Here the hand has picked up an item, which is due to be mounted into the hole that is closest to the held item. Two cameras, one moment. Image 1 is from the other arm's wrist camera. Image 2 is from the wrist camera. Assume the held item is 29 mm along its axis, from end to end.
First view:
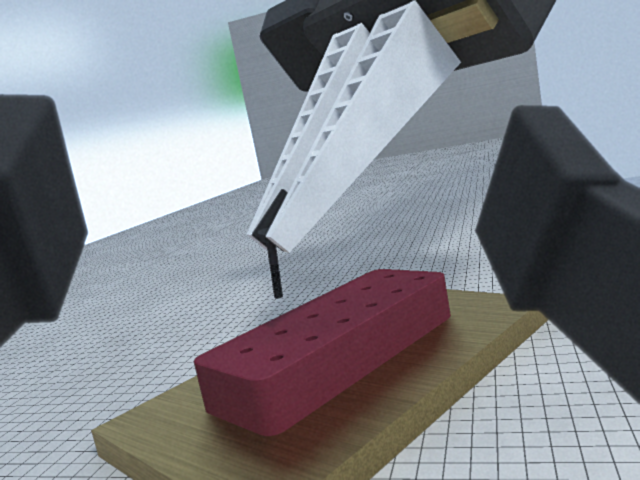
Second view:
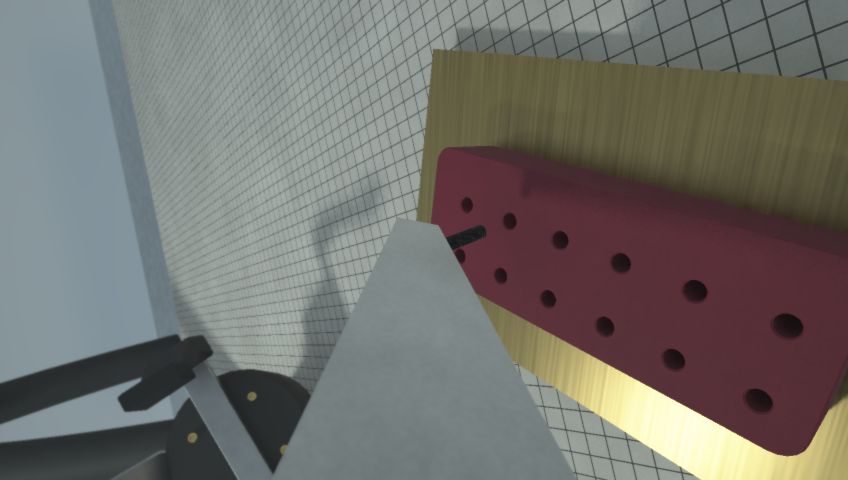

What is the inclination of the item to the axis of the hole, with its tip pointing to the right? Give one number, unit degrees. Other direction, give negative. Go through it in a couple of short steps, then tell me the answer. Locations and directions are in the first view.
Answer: Tip at [278, 296]
20 mm back along its center line: [272, 252]
If it were straight, that would be at [268, 251]
The difference has a component of 3.1 px to the right
At about 2.44 px/mm, that's 3.1 / 2.44 = 1.3 mm
Its back end leans asin(1.3 / 20) = 4° that way, so its tip points to the left
Answer: -4

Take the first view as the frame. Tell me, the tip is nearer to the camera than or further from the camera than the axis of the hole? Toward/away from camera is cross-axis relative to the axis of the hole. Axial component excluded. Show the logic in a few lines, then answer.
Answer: The first view: tip at [278, 296], hole at [281, 331]
The second view: tip at [482, 231], hole at [509, 221]
Let g be the gap along the axis, d the offset away from the first view's camera, and s the offset to the right in the first view
s ≈ 2.1 mm
In the first view it looks 14.5 mm out along the axis: 0.94 g + 0.33 d = 14.5
In the second view it looks 8.1 mm out along the axis: 0.64 g - 0.68 d - 0.35 s = 8.1
Solving: g = 15.0 mm, d = 1.1 mm
Answer: Further

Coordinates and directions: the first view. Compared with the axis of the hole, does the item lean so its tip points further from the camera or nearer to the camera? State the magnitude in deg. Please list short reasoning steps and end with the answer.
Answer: Tip at [278, 296]
20 mm back along its center line: [272, 252]
If it were straight, that would be at [268, 251]
The difference has a component of 1.5 px nearer to the camera
At about 0.48 px/mm, that's 1.5 / 0.48 = 3.1 mm
Its back end leans asin(3.1 / 20) = 9° that way, so its tip points further from the camera
Answer: Further, 9°

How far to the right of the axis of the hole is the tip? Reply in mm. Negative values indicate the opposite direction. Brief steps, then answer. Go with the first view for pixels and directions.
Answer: Tip at [278, 296], hole at [281, 331]
Gap along the axis ≈ 14.9 mm
Pushed straight in, it lands at [285, 329]
Its miss has a component of 5.0 px to the right
Scale that way ≈ 2.37 px/mm
Offset = 5.0 / 2.37 = 2.1 mm
Answer: 2.1
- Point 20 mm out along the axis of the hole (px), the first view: [271, 287]
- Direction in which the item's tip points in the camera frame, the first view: [0.10, 0.94, 0.31]
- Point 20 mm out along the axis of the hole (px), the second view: [464, 229]
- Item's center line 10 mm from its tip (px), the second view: [456, 241]
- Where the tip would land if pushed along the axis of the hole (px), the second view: [514, 224]

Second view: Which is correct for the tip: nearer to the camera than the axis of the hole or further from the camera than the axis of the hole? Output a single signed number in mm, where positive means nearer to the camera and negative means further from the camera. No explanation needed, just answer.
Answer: 1.9
